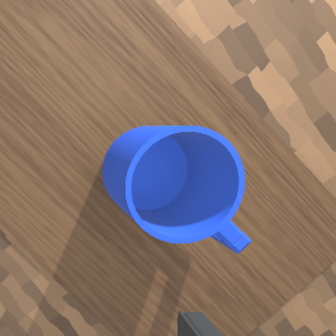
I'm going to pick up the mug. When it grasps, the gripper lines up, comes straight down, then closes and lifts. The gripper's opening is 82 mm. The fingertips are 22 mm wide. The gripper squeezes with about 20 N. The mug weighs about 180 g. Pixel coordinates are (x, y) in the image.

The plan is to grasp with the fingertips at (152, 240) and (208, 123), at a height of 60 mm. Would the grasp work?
Yes.
